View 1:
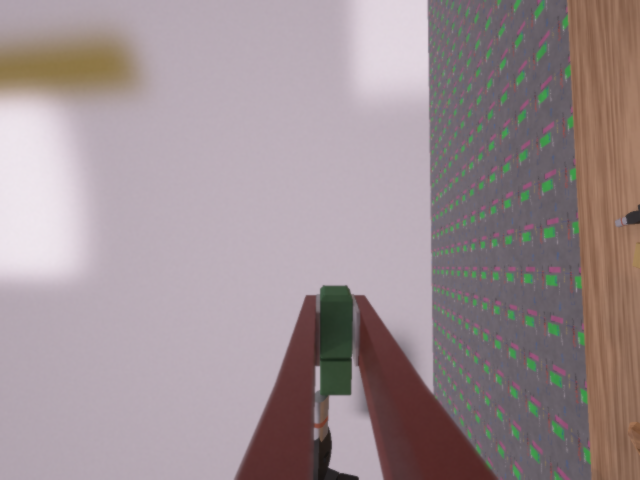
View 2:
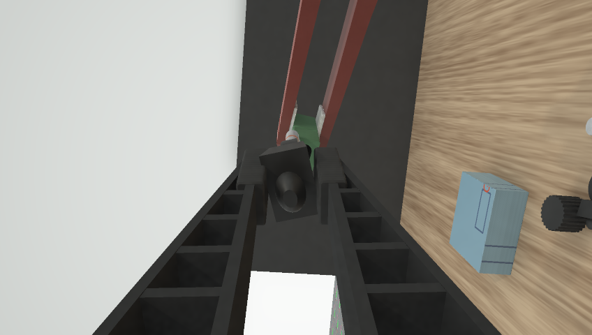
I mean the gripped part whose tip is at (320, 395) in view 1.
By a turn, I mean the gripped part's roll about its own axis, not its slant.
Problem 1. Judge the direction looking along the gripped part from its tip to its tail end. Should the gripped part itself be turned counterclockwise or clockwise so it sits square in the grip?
Counterclockwise

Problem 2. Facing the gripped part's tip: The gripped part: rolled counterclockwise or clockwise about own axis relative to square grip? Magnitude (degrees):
Clockwise, 12 degrees

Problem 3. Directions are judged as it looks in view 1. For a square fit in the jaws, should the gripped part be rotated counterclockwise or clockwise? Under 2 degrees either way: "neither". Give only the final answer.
Counterclockwise

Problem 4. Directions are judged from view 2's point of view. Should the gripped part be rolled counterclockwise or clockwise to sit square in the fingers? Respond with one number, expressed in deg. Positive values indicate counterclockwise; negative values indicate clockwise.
-12
